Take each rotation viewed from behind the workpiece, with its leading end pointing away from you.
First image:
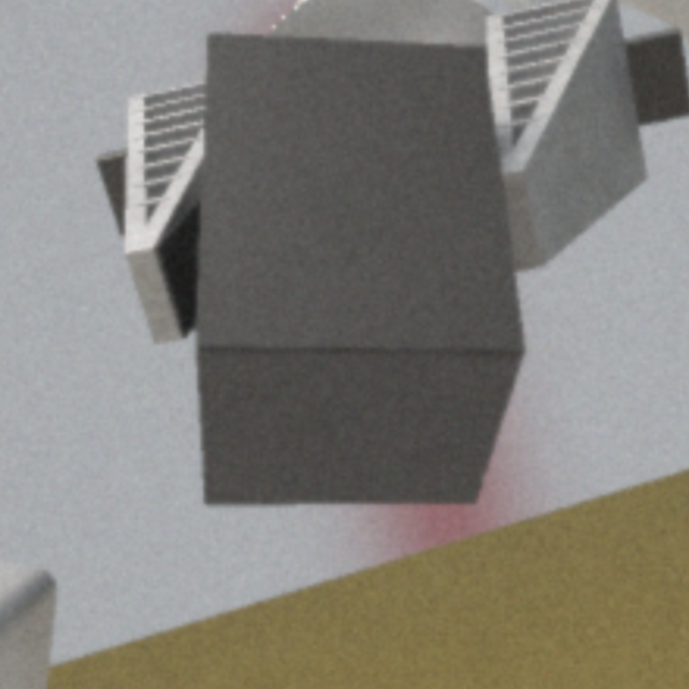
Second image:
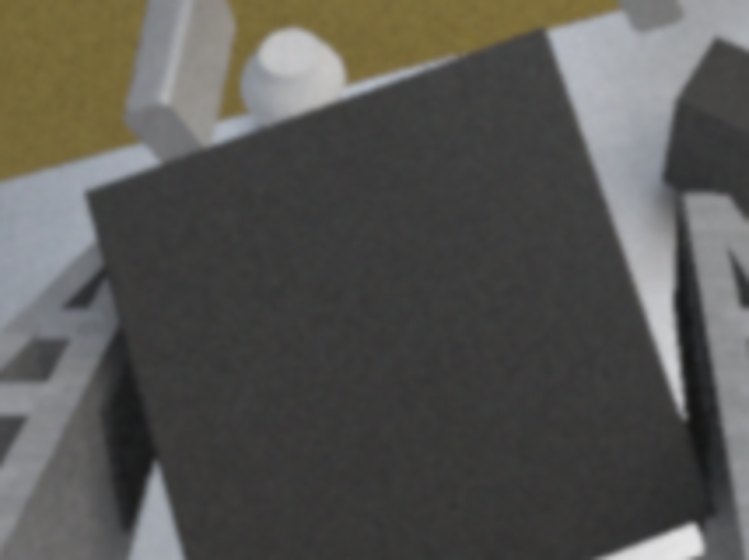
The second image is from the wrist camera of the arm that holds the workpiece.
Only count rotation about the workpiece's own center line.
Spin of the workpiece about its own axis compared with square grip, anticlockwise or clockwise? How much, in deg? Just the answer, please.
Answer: anticlockwise, 19.6 deg

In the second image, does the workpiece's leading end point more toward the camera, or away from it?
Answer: away

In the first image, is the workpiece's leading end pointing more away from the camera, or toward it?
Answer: toward
